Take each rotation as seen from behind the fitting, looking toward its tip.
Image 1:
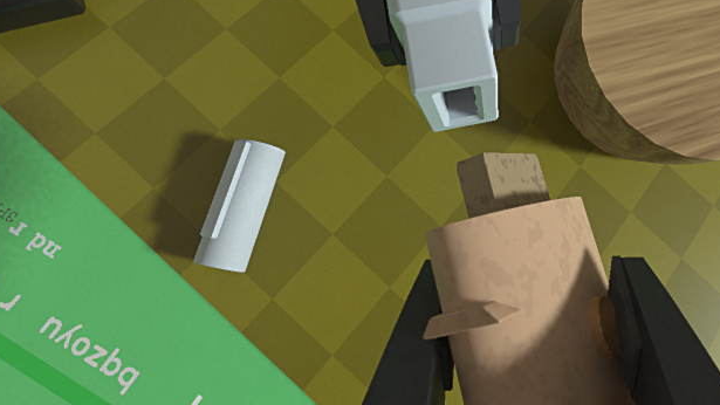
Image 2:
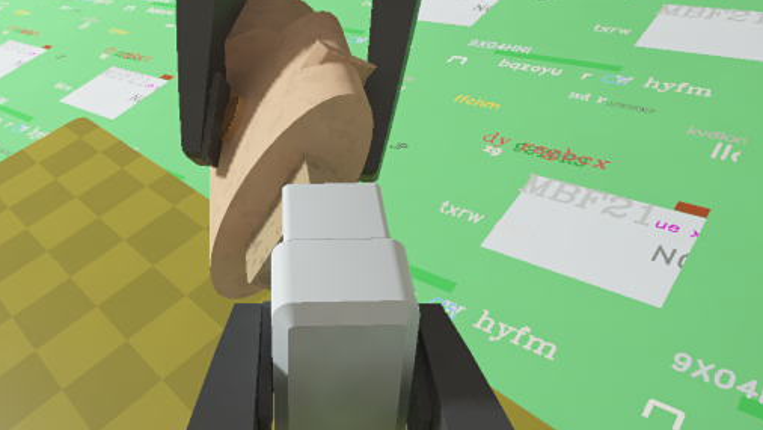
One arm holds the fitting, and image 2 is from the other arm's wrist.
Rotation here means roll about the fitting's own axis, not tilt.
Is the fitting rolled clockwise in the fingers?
No
